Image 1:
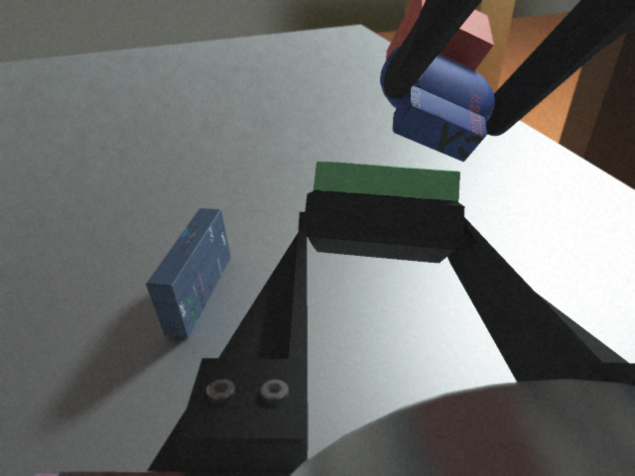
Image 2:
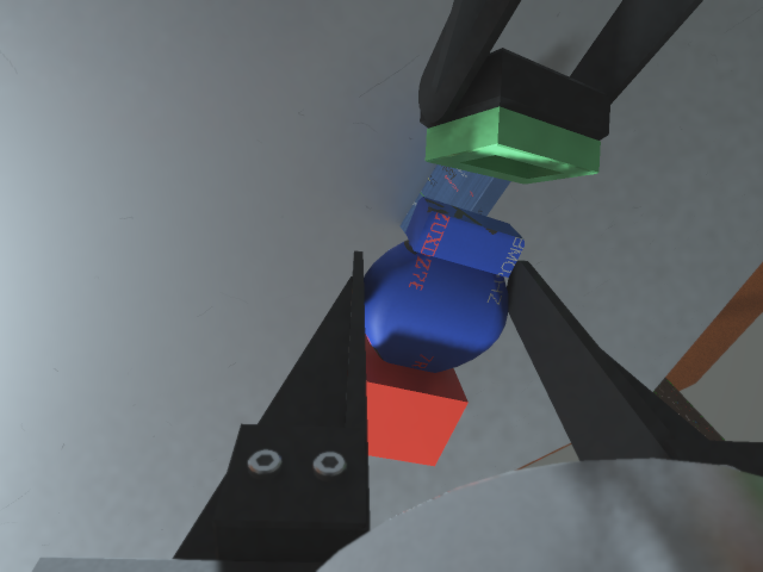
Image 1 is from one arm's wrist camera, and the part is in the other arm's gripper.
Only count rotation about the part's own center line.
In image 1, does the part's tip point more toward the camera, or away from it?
Toward
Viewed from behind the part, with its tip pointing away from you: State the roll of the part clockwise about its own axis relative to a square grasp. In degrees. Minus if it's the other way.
6
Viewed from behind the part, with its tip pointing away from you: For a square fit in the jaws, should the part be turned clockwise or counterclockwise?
Counterclockwise
